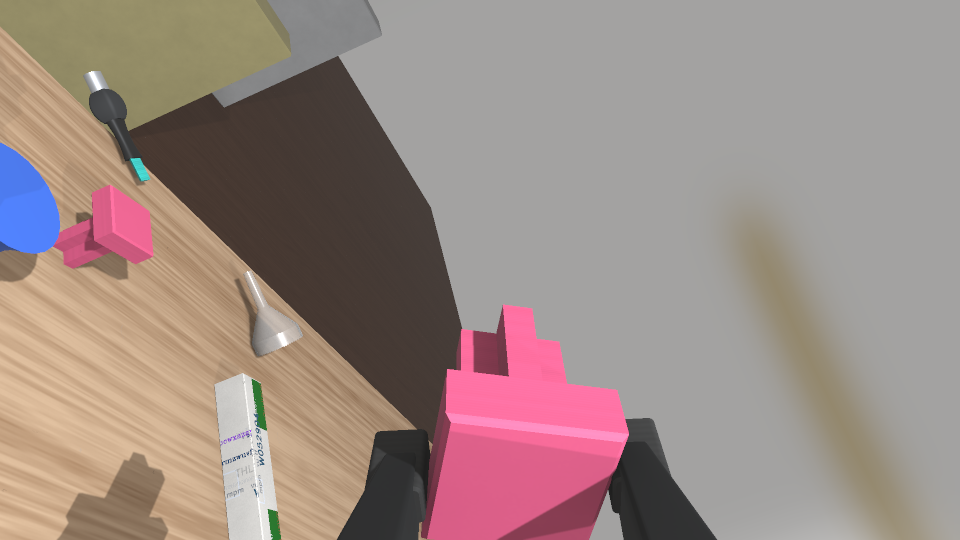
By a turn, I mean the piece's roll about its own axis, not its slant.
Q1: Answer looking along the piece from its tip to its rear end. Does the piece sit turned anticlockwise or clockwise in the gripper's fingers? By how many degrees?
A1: 14° anticlockwise

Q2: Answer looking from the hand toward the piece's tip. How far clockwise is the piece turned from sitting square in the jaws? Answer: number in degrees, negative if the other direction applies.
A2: 14
